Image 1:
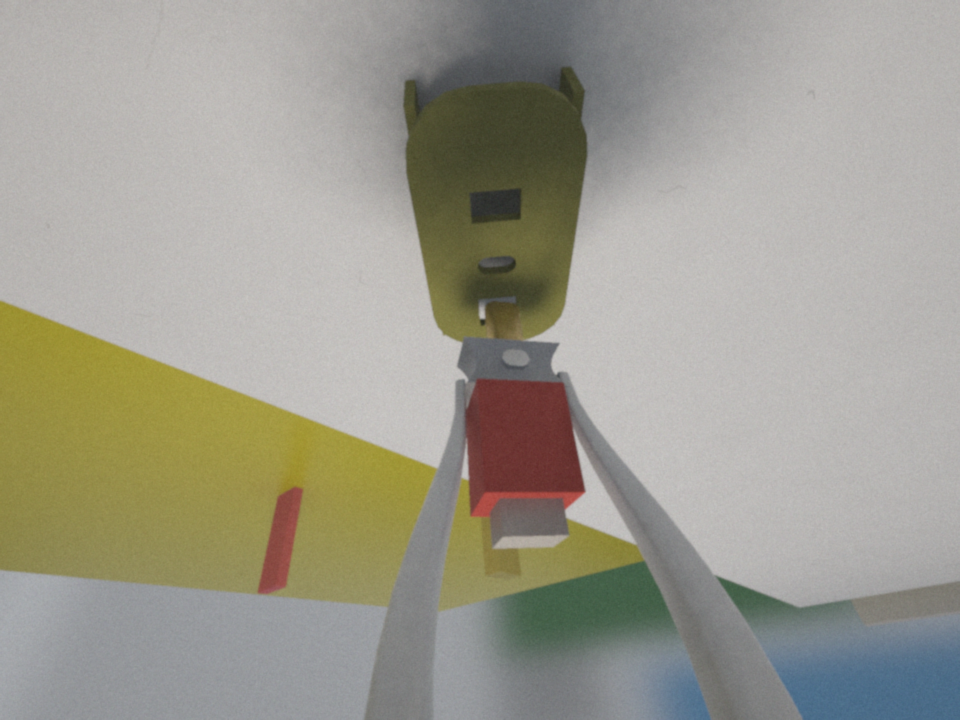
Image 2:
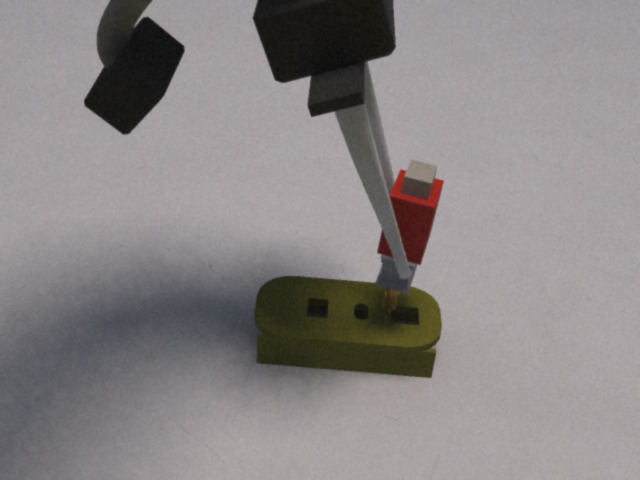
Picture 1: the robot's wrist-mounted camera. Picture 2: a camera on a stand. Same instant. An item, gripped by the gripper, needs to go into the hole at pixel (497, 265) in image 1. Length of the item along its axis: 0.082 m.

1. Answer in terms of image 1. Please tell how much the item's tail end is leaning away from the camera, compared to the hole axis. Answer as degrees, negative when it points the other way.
4
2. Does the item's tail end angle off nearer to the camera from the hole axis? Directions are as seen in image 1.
No
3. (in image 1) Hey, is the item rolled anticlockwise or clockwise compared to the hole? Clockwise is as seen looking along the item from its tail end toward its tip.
Clockwise
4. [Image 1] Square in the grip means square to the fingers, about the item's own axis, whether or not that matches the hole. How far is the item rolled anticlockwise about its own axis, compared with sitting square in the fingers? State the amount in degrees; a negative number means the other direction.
-13
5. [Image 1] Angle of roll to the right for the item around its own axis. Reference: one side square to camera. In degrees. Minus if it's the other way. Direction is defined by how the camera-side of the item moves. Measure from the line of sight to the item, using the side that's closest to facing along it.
17
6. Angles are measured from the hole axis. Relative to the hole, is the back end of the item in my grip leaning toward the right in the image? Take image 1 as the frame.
No
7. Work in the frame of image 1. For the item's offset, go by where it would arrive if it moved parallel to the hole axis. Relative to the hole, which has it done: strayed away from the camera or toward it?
away
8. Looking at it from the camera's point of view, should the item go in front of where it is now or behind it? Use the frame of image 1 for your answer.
front
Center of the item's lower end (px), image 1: [501, 307]
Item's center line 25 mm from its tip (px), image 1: [508, 363]
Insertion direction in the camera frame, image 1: [-0.08, -0.78, 0.62]
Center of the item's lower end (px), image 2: [389, 303]
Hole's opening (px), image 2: [361, 311]
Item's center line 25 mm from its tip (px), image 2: [398, 265]
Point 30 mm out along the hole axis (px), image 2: [367, 265]
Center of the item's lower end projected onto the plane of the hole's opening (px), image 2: [388, 313]
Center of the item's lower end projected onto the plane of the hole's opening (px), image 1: [499, 295]
